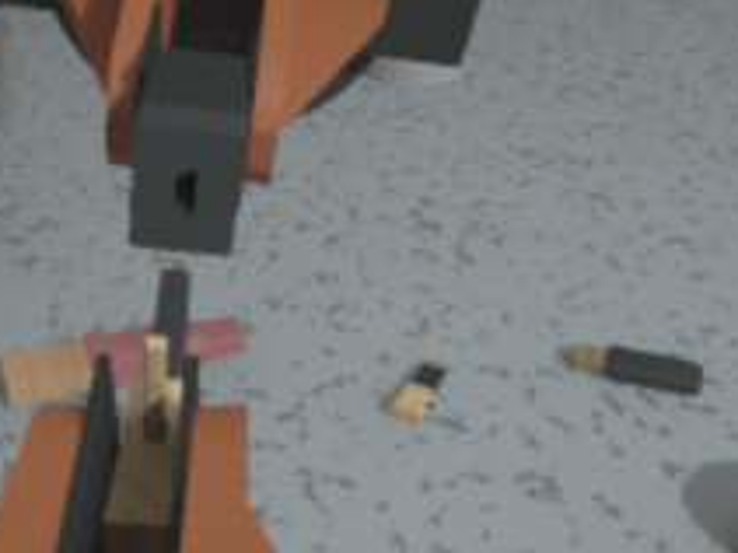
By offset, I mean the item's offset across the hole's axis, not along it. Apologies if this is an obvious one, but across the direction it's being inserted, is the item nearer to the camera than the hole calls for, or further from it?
nearer

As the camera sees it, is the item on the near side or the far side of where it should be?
the near side

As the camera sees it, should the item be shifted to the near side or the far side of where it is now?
the far side
